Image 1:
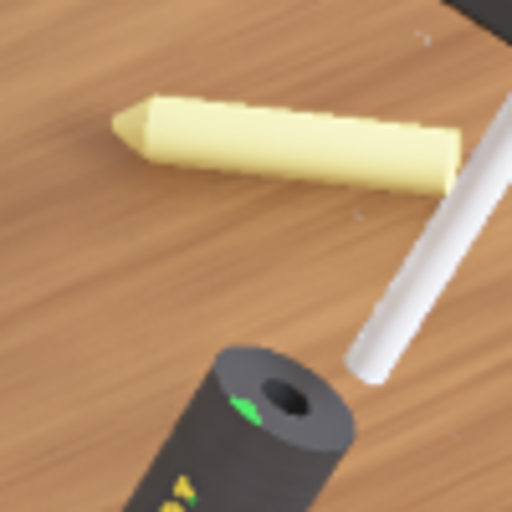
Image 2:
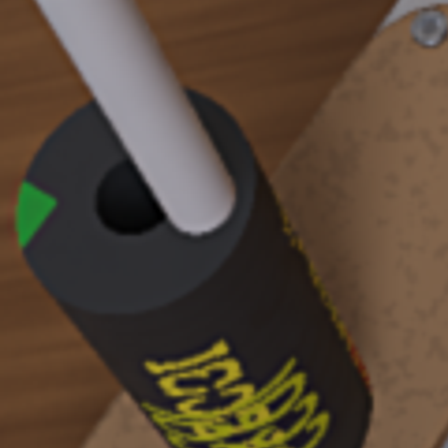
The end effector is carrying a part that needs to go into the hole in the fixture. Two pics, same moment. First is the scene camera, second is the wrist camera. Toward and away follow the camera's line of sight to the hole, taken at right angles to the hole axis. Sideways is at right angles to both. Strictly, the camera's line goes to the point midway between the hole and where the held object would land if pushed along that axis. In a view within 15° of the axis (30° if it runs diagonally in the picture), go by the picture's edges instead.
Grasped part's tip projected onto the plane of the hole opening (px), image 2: [218, 229]
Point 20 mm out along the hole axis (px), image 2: [67, 87]
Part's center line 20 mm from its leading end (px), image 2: [135, 85]
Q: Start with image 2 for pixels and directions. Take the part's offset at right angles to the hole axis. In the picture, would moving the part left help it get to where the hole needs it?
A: Yes
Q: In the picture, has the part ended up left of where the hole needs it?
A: No
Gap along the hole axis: 6 mm
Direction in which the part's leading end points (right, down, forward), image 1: [-0.47, 0.72, 0.52]
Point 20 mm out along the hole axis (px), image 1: [372, 261]
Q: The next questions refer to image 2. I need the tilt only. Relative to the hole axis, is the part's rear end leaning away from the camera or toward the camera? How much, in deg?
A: 0°
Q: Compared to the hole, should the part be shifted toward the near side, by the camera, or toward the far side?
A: Toward the far side, 6 mm.
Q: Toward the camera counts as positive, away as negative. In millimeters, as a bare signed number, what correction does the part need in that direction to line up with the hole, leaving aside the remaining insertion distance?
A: -6
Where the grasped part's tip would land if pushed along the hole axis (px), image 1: [338, 409]
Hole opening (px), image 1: [286, 397]
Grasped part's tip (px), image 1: [364, 369]
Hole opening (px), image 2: [136, 195]
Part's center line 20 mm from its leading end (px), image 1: [450, 231]
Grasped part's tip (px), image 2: [200, 199]
